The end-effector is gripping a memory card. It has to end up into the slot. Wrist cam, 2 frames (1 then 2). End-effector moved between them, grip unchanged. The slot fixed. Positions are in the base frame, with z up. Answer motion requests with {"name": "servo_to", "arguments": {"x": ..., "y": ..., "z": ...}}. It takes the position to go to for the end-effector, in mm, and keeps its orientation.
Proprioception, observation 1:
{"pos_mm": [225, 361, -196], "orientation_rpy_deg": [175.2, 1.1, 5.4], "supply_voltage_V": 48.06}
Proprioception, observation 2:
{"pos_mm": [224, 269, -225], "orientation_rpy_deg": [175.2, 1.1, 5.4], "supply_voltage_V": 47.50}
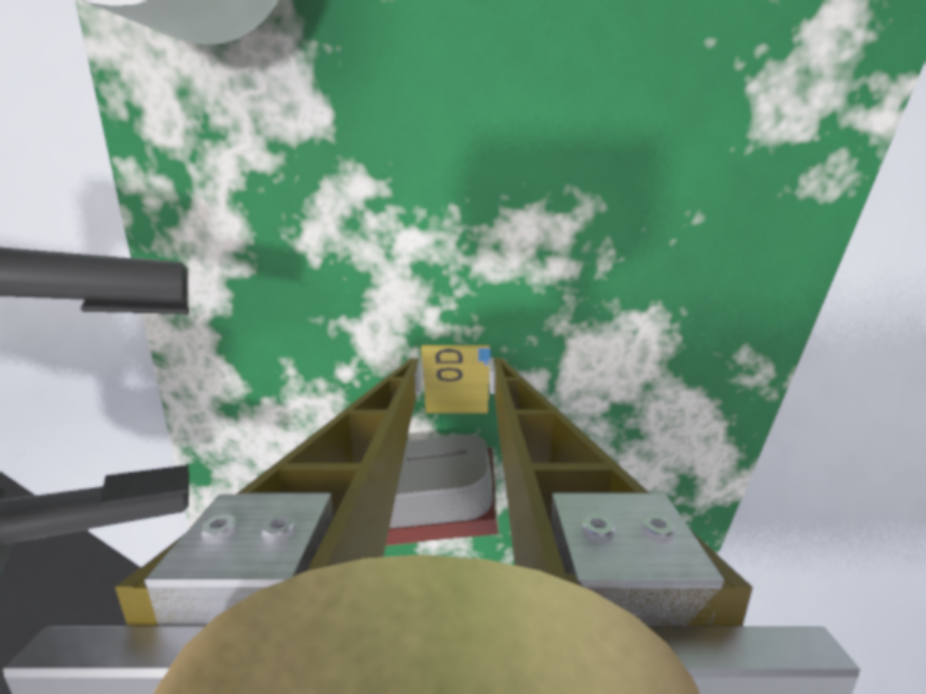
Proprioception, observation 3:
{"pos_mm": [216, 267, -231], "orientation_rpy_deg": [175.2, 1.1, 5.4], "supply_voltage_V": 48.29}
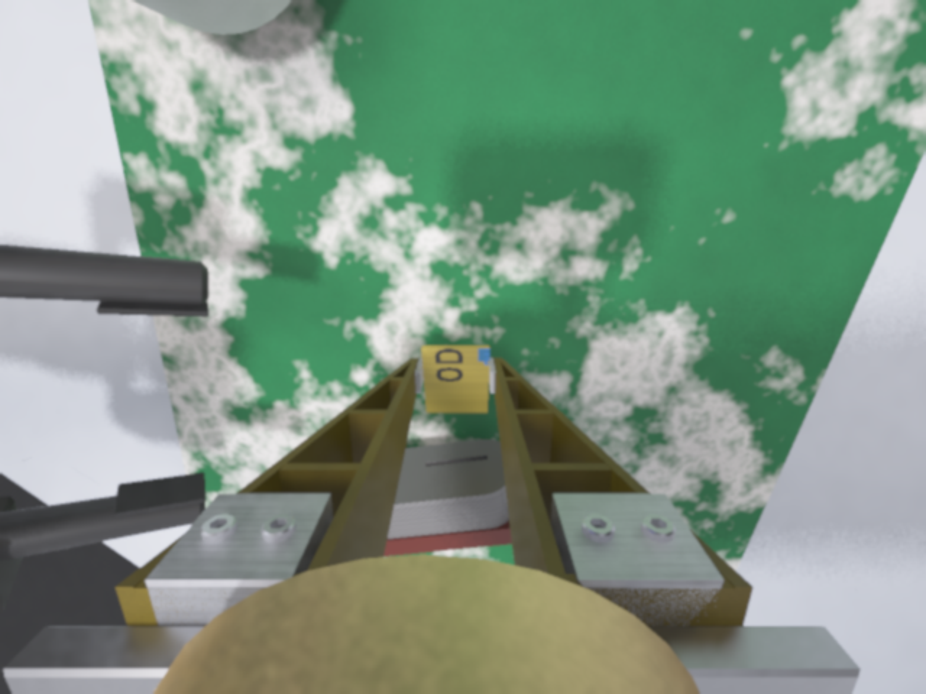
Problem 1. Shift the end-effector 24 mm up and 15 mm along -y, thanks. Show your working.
Now at [216, 267, -231]
Move by [0, -15, 24]
x: 216 + 0 = 216
y: 267 - 15 = 252
z: -231 + 24 = -207
=> {"name": "servo_to", "arguments": {"x": 216, "y": 252, "z": -207}}
